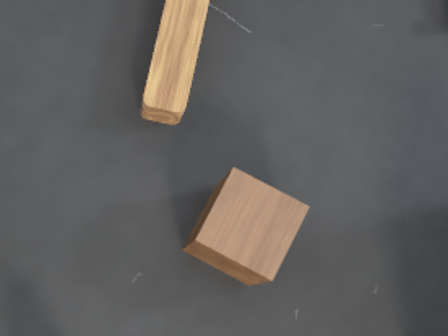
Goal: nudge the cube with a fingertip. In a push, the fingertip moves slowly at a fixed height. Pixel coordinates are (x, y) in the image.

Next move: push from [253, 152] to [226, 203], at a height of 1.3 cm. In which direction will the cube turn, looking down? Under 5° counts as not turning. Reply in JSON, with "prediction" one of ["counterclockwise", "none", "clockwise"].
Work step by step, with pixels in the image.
In the image, it goes mostly down.
The center of mass is at [241, 229]. Projected to the push's height, it's at [237, 231].
The push's line passes left of the center of mass.
Pushing down, left of the center of mass, turns it counterclockwise.
Answer: {"prediction": "counterclockwise"}
